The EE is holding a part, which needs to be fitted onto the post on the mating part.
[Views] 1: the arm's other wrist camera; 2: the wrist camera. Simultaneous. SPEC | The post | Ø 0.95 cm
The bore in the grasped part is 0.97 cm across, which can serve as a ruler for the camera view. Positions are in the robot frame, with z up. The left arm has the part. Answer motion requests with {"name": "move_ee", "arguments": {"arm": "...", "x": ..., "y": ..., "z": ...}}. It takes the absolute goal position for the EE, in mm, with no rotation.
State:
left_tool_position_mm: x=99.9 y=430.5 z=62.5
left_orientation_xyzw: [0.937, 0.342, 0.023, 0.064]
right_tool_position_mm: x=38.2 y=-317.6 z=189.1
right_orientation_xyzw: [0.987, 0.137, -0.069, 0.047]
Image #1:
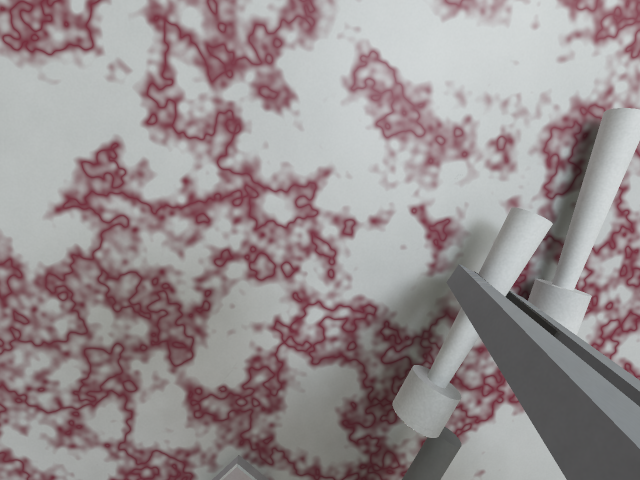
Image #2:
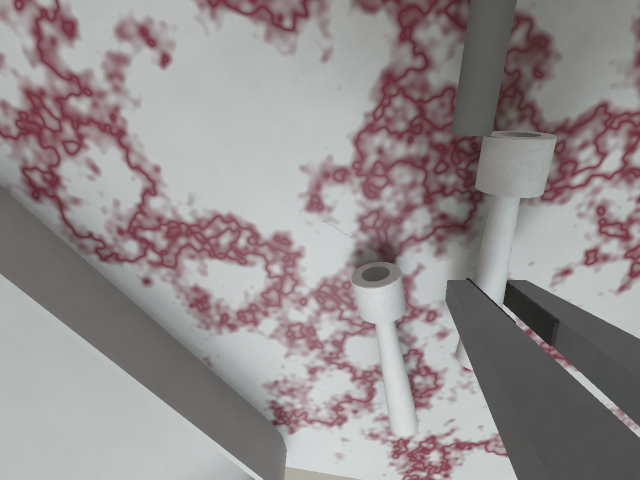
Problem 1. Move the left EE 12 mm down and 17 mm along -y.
{"name": "move_ee", "arguments": {"arm": "left", "x": 99.9, "y": 413.5, "z": 50.5}}
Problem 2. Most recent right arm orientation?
[0.987, 0.137, -0.069, 0.047]
